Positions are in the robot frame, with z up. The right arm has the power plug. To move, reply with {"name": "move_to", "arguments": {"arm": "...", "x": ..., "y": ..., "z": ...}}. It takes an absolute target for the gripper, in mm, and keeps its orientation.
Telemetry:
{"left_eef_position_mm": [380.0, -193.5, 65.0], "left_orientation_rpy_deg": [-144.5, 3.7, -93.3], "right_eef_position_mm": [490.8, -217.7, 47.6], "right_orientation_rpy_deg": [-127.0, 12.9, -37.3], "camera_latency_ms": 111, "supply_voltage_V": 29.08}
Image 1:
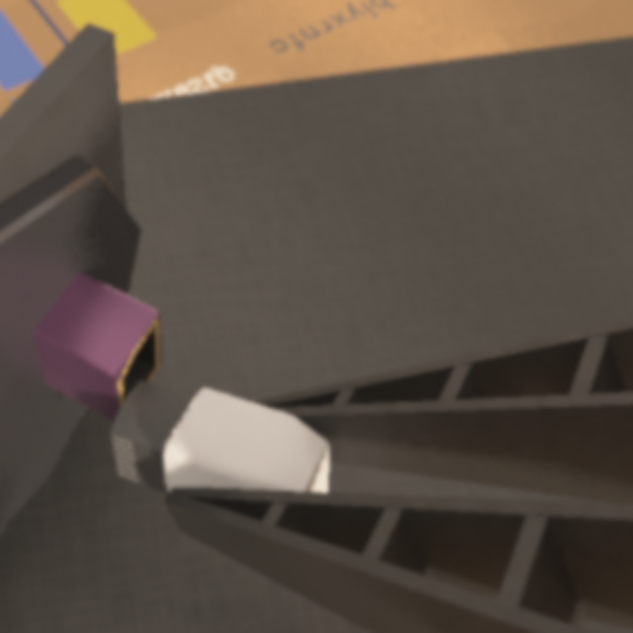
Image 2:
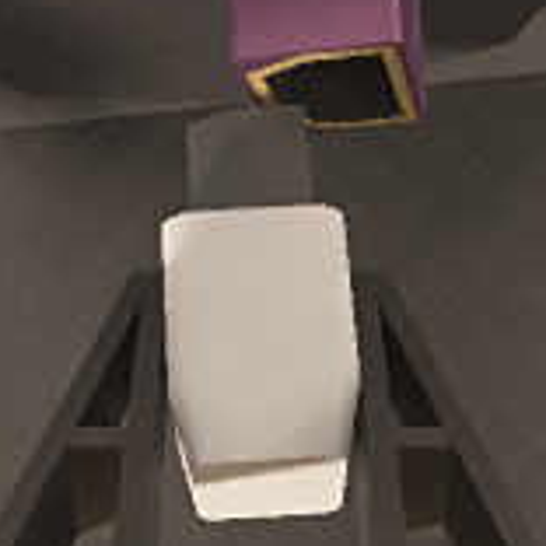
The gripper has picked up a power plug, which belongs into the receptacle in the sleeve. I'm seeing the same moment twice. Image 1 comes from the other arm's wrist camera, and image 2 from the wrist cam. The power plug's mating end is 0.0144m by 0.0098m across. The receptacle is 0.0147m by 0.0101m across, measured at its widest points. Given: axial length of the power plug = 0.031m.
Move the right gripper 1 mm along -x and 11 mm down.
{"name": "move_to", "arguments": {"arm": "right", "x": 489.8, "y": -217.7, "z": 36.6}}
